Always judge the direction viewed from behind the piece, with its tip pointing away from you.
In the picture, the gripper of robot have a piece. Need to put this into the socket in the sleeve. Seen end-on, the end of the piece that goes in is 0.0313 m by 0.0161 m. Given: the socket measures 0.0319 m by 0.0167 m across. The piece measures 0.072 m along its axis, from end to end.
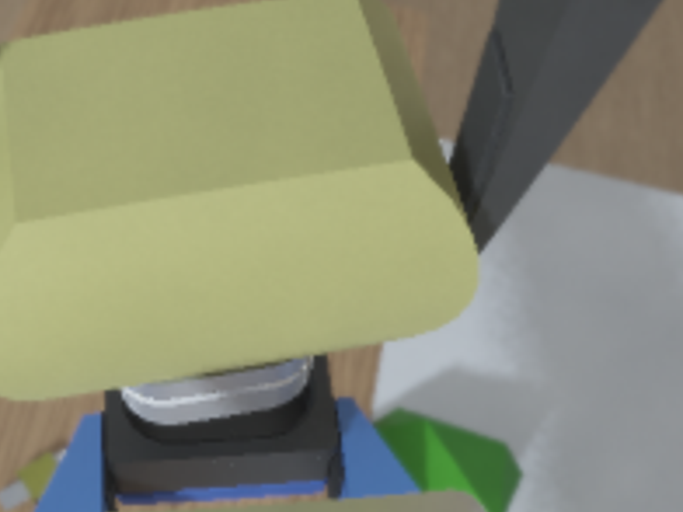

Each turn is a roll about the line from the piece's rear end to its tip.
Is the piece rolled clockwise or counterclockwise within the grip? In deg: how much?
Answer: Counterclockwise, 8 degrees

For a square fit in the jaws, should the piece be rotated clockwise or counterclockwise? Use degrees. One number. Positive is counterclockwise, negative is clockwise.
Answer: -8
